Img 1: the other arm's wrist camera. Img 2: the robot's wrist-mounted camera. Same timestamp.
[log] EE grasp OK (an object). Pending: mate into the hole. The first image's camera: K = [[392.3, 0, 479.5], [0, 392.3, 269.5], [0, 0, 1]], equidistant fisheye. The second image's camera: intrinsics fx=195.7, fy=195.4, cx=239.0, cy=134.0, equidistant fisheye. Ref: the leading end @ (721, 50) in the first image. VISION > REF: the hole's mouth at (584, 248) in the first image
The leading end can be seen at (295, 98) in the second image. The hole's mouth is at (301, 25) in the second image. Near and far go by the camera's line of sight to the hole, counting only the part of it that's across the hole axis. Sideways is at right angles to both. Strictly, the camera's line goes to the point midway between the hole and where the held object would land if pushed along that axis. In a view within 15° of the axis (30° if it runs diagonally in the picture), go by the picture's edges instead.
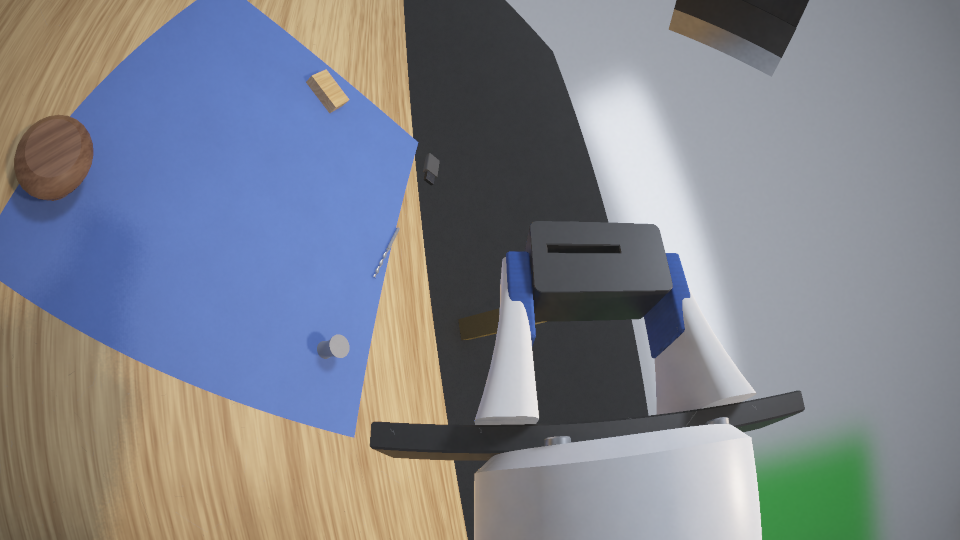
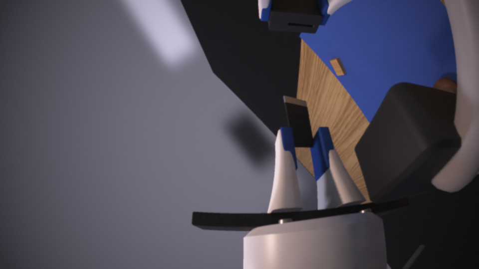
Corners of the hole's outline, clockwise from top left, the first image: (547, 244), (619, 245), (620, 252), (547, 252)
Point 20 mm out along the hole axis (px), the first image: (605, 201)
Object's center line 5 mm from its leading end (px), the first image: (731, 25)
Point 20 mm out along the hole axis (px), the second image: (305, 46)
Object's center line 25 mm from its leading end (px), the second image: (302, 139)
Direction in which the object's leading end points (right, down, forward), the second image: [-0.08, -0.96, 0.27]
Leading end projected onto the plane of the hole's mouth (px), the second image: (285, 26)
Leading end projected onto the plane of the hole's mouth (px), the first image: (623, 239)
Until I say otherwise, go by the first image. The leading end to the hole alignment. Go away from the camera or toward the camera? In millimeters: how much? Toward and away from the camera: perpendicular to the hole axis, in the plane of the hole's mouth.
Toward, 8 mm
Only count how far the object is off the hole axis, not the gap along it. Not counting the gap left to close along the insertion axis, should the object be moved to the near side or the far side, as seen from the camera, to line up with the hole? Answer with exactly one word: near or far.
near
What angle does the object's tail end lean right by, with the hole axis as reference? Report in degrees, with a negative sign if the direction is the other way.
-2
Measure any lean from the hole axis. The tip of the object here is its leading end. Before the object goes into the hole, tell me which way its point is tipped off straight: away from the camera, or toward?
Away
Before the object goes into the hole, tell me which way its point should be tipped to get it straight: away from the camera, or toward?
Toward
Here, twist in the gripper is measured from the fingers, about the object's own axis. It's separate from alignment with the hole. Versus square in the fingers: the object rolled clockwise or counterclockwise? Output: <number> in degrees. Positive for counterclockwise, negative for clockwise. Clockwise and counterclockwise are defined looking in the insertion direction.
-30
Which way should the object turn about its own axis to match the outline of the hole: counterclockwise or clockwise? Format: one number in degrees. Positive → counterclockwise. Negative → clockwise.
30
